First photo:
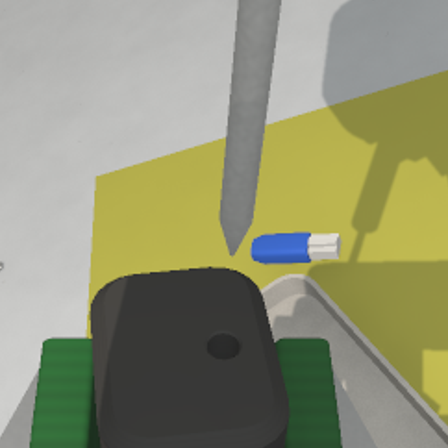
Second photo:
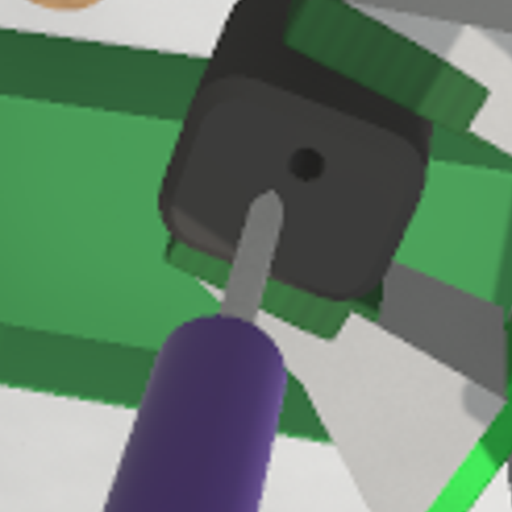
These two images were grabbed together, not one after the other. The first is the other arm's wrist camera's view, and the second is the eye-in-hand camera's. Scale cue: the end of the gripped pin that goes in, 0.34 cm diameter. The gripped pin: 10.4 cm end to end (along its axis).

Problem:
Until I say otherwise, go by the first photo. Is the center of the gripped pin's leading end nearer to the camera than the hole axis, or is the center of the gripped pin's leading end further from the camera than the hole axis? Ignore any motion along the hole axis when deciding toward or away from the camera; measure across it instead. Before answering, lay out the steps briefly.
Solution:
The first photo: tip at (232, 254), hole at (223, 344)
The second photo: tip at (272, 192), hole at (305, 165)
Let g be the gap along the axis, d the offset away from the first photo's camera, and s the offset to the right in the first photo
s ≈ 0.4 mm
In the first photo it looks 9.5 mm out along the axis: 0.62 g + 0.79 d = 9.5
In the second photo it looks -2.6 mm across the axis (right is positive): -0.95 d + 0.32 s = -2.6
Solving: g = 11.7 mm, d = 2.9 mm
Answer: Further
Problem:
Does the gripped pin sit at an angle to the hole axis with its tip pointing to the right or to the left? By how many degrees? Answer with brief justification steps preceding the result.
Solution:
Tip at (232, 254)
20 mm back along its center line: (249, 90)
If it were straight, that would be at (241, 91)
The difference has a component of 8.9 px to the right
At about 11.66 px/mm, that's 8.9 / 11.66 = 0.8 mm
Its tail end leans asin(0.8 / 20) = 2° that way, so its tip points to the left
Answer: 2 deg left
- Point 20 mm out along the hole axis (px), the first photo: (229, 214)
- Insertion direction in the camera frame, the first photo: [0.00, 0.65, 0.76]
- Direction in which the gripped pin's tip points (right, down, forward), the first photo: [-0.03, 0.65, 0.76]
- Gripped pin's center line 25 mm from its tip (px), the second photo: (243, 293)
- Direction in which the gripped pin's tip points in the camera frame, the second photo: [0.17, -0.56, 0.81]
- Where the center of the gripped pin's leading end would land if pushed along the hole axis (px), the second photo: (285, 148)
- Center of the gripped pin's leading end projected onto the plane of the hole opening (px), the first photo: (228, 325)
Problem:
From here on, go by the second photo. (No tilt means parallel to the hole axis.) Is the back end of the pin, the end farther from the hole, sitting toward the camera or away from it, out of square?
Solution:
Toward the camera
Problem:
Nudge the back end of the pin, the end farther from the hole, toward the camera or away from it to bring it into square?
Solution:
Away from it
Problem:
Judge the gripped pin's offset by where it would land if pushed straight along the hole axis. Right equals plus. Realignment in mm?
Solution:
2.6 mm
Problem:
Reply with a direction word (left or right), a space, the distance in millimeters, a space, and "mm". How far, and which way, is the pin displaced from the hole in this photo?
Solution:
left 2.6 mm
